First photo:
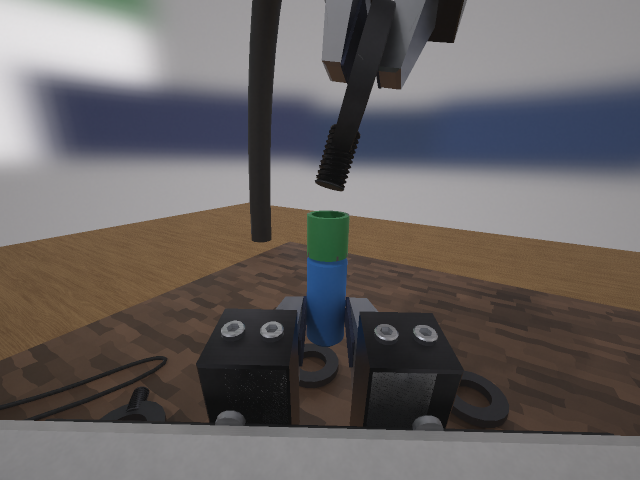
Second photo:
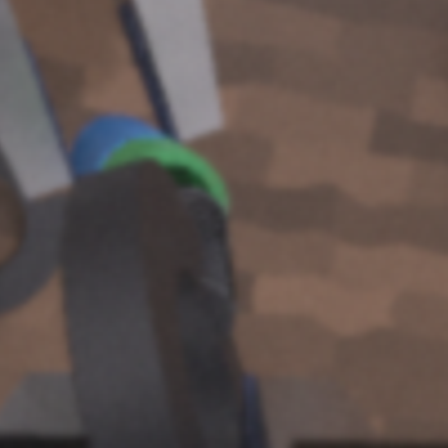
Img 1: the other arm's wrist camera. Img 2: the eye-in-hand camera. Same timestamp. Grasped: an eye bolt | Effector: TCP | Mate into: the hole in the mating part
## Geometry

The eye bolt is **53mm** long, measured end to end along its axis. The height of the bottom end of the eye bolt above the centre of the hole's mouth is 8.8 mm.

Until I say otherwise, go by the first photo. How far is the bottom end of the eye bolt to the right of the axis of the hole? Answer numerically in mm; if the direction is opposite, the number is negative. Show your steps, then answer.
Tip at (329, 186), hole at (328, 214)
Gap along the axis ≈ 8.8 mm
Pushed straight in, it lands at (328, 214)
Its miss has a component of 0.2 px to the right
Scale that way ≈ 3.1 px/mm
Offset = 0.2 / 3.1 = 0.1 mm
So: 0.1
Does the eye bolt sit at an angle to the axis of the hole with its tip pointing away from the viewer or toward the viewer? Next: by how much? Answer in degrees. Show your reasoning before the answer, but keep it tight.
If it were straight, the eye bolt would be seen about 84° from end-on
It's seen about 99° from end-on
Its back end leans 99 - 84 = 15° away from the viewer, so its tip points toward the viewer
So: 15 deg toward
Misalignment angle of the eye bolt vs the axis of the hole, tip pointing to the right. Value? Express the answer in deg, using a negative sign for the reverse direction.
-15
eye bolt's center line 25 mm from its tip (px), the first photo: (352, 108)
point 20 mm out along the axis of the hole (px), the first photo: (329, 149)
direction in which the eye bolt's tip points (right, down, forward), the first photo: [-0.28, 0.96, 0.04]
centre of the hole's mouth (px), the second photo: (168, 210)
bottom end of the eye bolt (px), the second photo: (182, 225)
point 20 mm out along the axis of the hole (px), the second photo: (204, 244)
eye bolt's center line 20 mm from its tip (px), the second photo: (183, 332)
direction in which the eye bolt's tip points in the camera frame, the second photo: [0.00, -0.38, 0.93]
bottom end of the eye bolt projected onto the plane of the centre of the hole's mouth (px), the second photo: (168, 211)
